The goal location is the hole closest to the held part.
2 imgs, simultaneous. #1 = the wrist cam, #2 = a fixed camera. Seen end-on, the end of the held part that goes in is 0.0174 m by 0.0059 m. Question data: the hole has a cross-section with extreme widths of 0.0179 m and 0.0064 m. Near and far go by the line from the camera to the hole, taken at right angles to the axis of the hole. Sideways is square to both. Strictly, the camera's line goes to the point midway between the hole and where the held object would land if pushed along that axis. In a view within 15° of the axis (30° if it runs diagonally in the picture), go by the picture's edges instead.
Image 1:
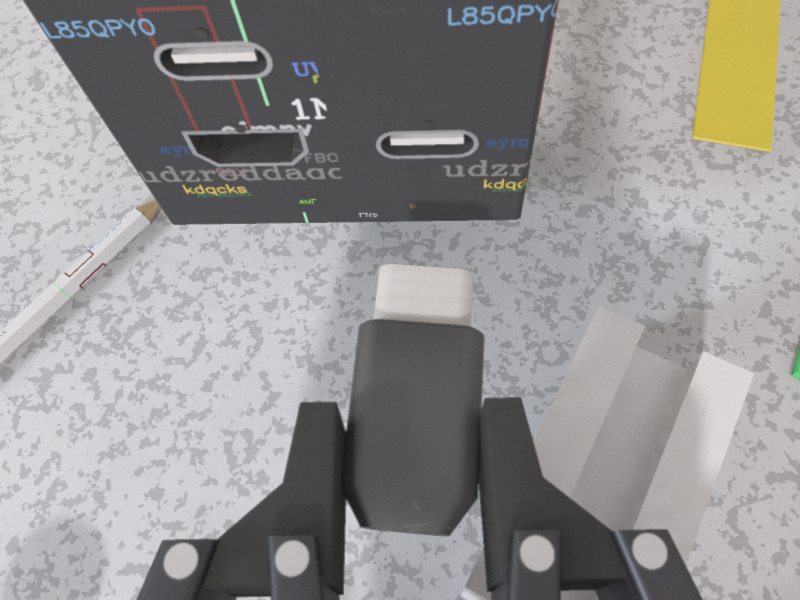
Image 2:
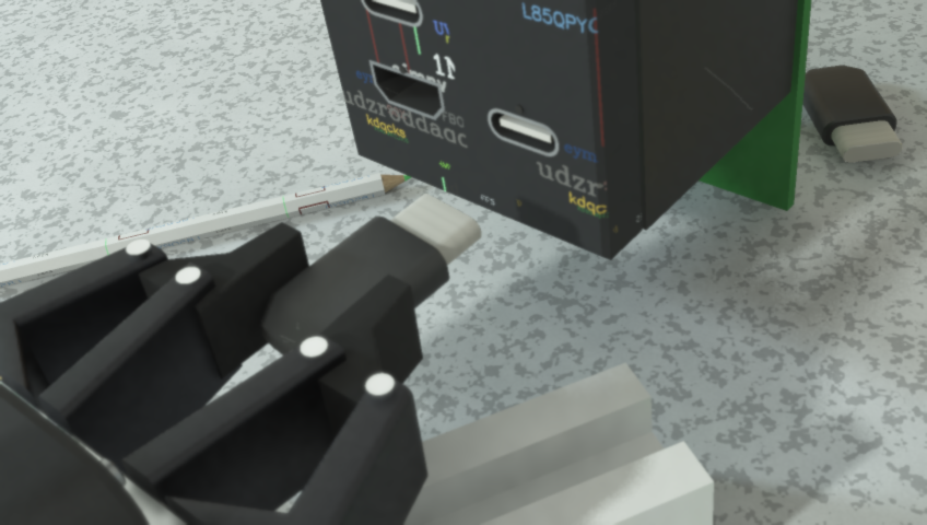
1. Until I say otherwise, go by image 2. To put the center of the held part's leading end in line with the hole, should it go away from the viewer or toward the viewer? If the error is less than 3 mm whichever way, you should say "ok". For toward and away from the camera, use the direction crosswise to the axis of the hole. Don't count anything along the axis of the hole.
toward
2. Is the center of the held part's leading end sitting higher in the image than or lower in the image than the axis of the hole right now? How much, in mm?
lower, 4.5 mm
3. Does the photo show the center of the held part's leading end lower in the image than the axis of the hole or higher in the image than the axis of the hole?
lower
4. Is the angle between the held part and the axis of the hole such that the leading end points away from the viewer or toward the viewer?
toward
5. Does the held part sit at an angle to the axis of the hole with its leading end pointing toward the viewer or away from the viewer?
toward
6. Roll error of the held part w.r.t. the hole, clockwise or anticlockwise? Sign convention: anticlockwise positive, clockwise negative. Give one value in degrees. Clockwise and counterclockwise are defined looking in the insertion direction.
-2.3
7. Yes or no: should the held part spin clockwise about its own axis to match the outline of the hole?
no
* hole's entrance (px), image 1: (427, 144)
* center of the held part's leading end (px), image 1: (426, 272)
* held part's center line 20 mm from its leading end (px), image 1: (417, 376)
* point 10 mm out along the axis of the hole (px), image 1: (426, 187)
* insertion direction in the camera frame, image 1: [0.02, -0.90, 0.44]
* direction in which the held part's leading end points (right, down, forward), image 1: [0.09, -0.92, 0.39]
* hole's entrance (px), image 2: (522, 132)
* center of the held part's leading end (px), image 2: (452, 215)
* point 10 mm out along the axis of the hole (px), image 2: (493, 155)
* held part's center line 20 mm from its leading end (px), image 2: (382, 271)
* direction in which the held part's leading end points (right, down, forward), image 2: [0.69, -0.57, 0.44]
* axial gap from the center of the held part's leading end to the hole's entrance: 24.2 mm
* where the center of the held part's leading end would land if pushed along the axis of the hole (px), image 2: (525, 156)
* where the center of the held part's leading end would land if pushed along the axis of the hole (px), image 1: (427, 165)
